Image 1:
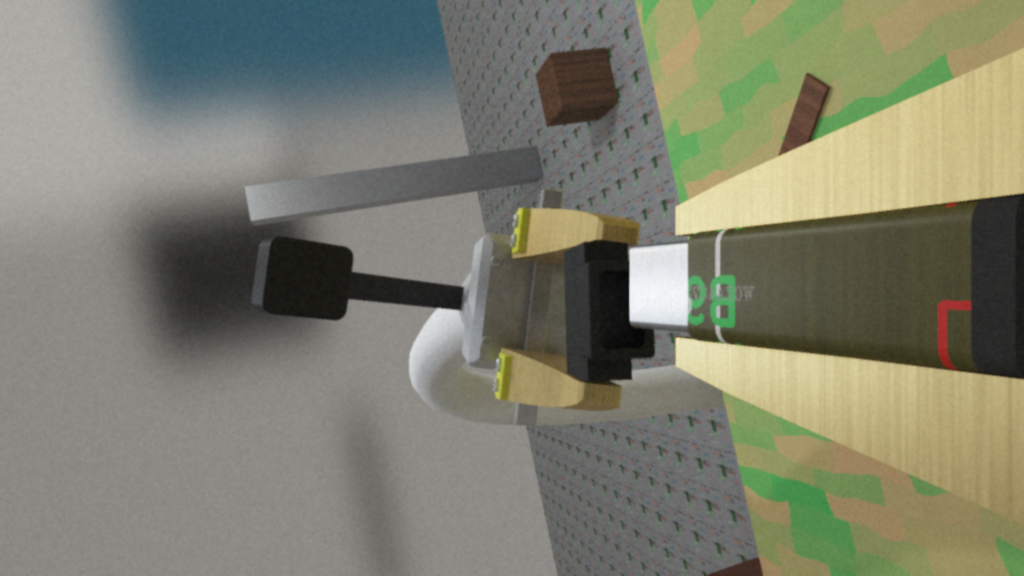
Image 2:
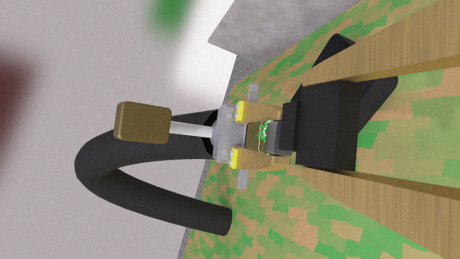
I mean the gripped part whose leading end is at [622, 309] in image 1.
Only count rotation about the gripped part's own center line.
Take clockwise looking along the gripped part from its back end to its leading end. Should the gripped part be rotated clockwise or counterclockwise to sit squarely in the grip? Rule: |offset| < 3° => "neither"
Counterclockwise
